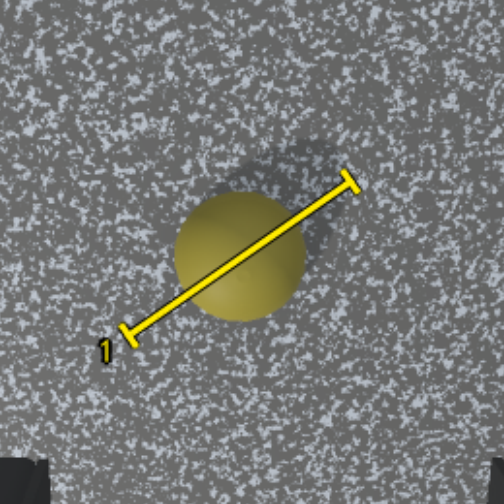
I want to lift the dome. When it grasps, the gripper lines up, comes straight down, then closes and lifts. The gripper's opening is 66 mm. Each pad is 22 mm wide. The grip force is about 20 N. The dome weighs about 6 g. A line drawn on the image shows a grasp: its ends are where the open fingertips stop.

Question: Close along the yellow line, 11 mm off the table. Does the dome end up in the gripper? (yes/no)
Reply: no
